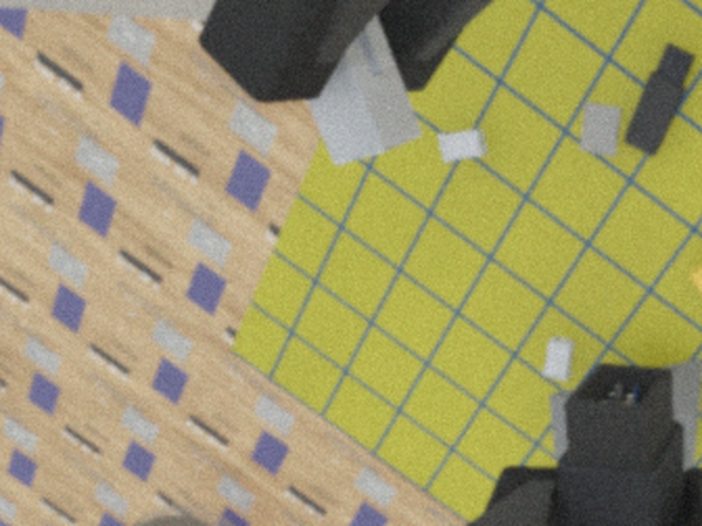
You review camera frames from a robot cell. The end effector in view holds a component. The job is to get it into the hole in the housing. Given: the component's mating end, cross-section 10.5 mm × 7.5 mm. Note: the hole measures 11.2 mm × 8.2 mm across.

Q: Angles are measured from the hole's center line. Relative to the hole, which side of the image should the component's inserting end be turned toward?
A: Left
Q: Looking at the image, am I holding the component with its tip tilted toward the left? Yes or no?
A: No
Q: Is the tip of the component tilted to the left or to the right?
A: The tip is tilted to the right.
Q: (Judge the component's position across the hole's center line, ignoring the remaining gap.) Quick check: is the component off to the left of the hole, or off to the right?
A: It's off to the left.
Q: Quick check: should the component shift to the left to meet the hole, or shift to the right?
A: It should shift to the right.
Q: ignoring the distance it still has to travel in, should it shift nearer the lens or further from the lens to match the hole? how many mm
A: nearer the lens, 16 mm
